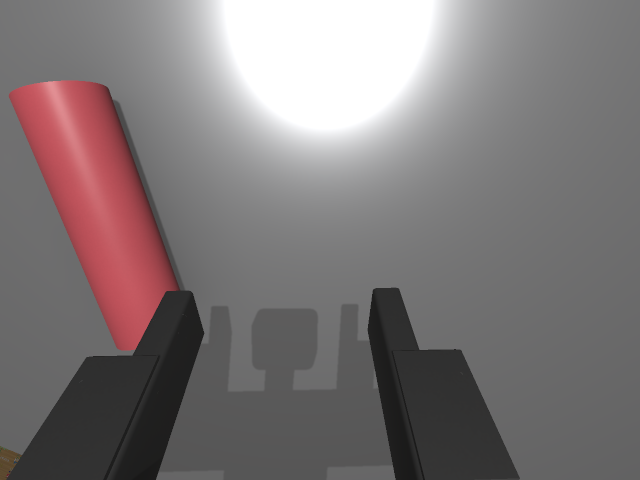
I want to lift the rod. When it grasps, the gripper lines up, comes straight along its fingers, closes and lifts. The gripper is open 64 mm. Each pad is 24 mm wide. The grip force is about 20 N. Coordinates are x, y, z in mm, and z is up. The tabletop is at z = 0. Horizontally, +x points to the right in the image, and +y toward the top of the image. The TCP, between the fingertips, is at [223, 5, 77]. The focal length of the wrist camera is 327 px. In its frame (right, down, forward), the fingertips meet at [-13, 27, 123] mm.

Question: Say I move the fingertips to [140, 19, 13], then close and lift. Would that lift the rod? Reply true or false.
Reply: true
